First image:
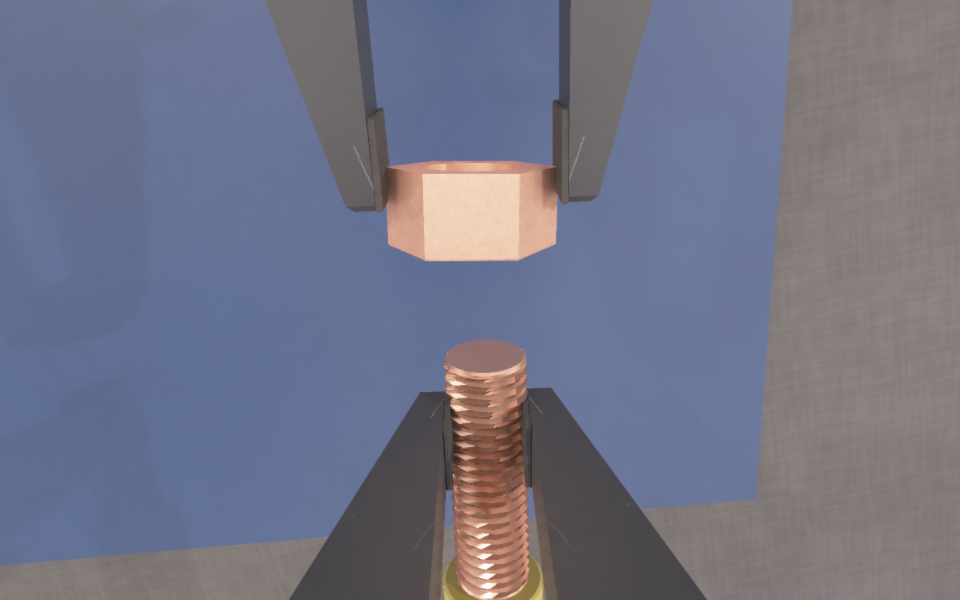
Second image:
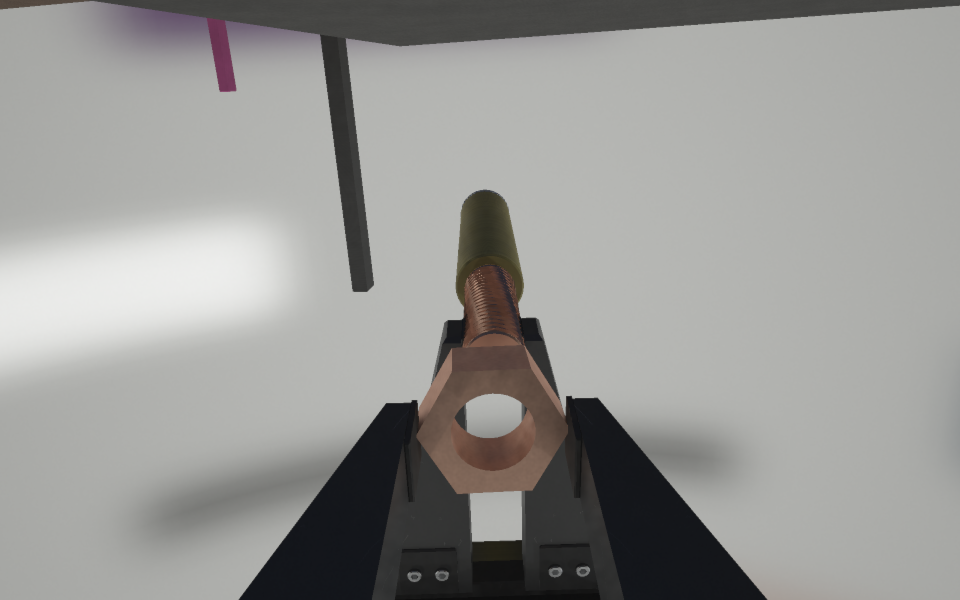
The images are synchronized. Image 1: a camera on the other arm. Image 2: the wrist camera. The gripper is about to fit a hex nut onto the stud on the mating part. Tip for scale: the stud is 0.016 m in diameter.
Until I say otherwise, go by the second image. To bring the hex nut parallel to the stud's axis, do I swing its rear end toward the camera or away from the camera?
Away
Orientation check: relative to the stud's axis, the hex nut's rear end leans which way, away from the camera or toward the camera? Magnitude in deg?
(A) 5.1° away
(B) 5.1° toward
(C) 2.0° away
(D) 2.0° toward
B
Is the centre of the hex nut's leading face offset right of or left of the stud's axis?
Left
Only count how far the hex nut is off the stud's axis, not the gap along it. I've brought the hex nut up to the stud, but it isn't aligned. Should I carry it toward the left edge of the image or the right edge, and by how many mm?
The right edge, 1.6 mm
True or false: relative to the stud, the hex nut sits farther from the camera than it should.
False
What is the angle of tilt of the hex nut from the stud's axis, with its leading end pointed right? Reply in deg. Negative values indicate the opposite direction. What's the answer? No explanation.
-1.9
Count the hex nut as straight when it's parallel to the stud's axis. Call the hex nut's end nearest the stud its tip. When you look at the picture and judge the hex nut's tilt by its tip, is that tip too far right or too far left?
The tip is too far left.
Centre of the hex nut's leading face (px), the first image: [472, 245]
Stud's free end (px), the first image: [485, 355]
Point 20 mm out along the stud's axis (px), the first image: [481, 253]
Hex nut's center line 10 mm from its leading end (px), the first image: [471, 188]
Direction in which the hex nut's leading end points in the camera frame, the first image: [0.00, 0.96, 0.29]
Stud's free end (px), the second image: [494, 361]
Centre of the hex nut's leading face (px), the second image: [489, 403]
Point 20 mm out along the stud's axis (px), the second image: [497, 402]
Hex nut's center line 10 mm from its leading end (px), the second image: [492, 424]
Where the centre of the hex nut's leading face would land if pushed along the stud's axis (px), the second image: [487, 359]
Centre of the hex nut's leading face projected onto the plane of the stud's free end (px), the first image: [476, 353]
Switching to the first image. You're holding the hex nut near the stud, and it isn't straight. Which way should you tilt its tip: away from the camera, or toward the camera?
away
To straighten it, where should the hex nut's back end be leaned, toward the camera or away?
It should be leaned toward the camera.
